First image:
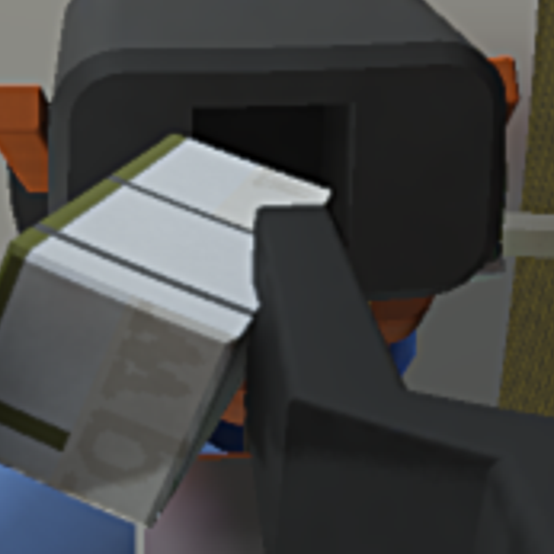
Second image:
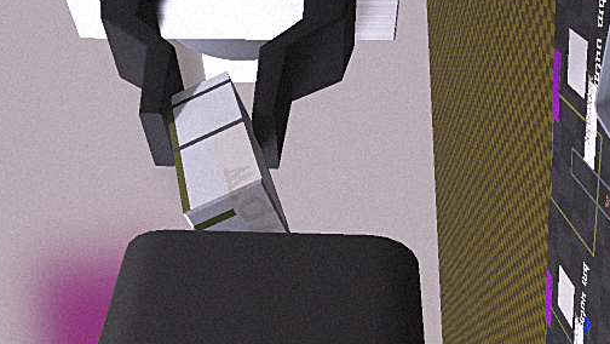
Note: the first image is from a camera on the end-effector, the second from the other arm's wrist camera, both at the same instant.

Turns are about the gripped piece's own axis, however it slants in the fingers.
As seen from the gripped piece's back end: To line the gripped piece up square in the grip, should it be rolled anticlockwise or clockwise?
anticlockwise
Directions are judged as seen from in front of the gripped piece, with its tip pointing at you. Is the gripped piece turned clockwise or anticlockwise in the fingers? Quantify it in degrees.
20° anticlockwise
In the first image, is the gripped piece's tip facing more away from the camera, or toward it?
away
